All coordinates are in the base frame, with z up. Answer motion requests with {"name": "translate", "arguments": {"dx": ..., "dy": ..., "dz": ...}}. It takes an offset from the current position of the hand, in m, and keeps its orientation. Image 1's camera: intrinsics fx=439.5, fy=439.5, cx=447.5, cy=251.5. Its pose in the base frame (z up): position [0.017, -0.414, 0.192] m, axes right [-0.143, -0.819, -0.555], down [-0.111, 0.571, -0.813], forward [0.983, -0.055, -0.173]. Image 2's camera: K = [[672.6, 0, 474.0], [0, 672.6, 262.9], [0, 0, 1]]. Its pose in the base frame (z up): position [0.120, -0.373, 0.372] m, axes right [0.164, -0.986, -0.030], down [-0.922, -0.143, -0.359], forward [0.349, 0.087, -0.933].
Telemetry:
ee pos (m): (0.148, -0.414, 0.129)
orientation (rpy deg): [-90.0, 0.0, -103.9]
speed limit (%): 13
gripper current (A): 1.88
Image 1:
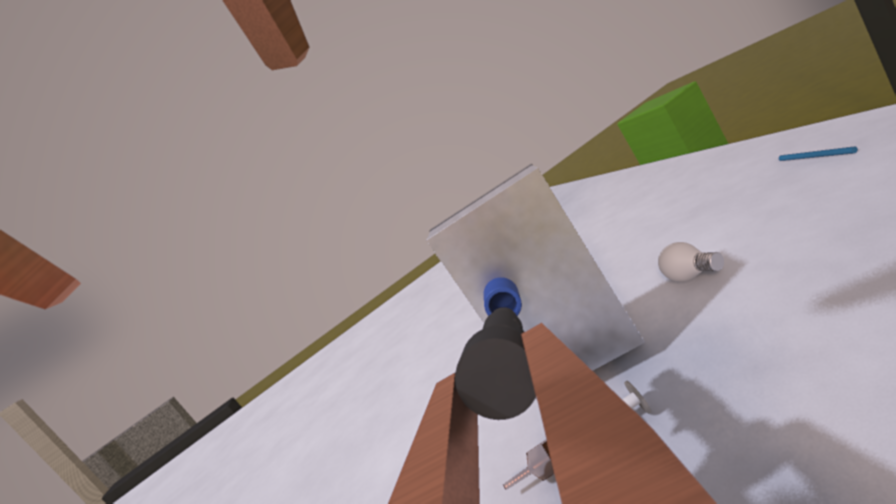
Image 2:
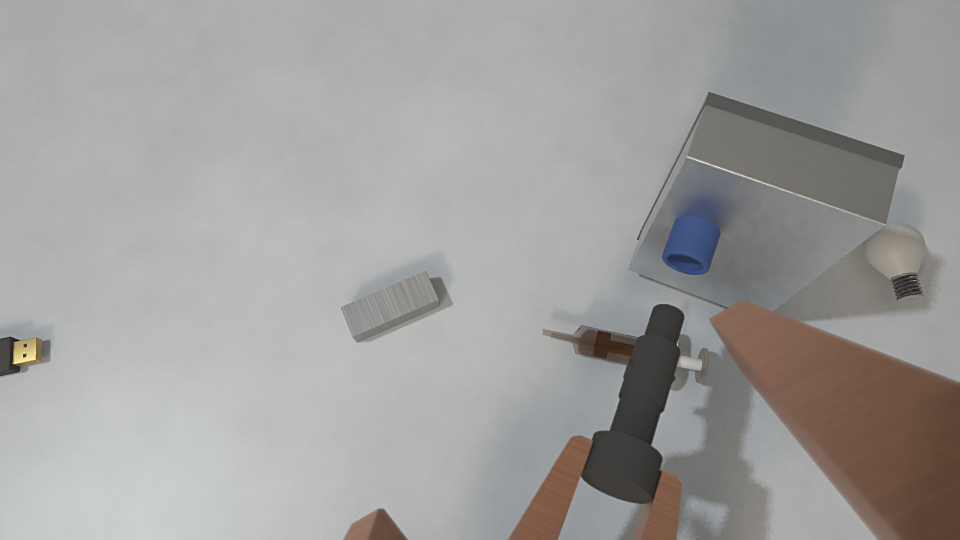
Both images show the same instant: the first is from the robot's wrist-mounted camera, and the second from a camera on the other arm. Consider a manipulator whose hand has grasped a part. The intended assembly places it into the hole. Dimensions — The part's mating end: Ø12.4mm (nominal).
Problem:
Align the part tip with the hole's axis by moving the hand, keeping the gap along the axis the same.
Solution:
{"name": "translate", "arguments": {"dx": 0.000, "dy": 0.000, "dz": -0.002}}
